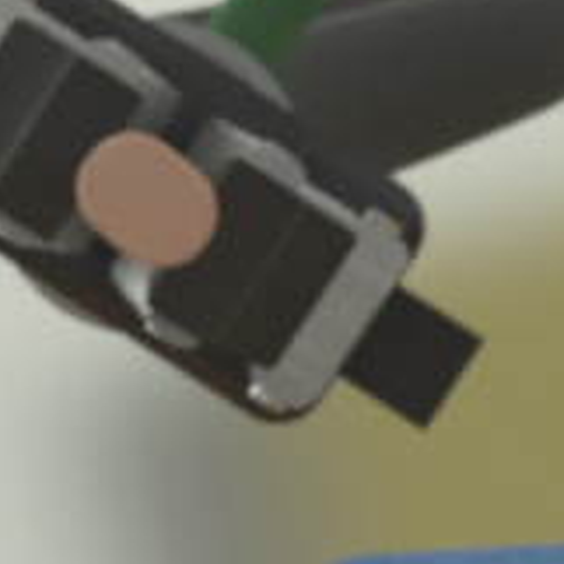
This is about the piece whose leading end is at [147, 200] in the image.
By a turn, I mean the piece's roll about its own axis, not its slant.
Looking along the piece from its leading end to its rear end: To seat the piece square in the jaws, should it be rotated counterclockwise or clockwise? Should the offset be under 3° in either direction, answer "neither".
Counterclockwise
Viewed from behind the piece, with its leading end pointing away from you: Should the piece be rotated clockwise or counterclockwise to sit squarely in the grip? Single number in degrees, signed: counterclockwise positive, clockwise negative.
-6.6
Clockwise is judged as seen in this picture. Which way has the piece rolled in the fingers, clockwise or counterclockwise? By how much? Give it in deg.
6.6° clockwise
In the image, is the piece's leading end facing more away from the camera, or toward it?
Toward
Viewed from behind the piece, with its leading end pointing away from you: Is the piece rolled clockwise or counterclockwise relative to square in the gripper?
Counterclockwise
